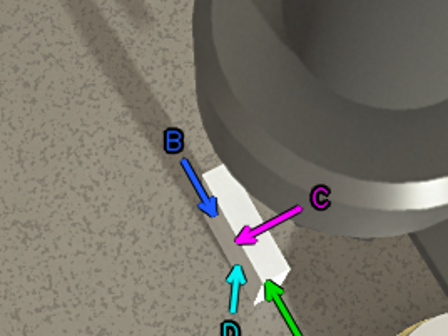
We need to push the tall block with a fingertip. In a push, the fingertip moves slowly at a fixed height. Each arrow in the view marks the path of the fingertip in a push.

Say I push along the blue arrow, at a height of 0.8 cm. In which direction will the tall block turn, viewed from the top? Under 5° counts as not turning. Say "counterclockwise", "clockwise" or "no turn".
no turn

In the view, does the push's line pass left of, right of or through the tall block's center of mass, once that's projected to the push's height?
Through it

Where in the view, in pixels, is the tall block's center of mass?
(242, 239)

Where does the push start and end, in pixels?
From (183, 161) to (213, 213)
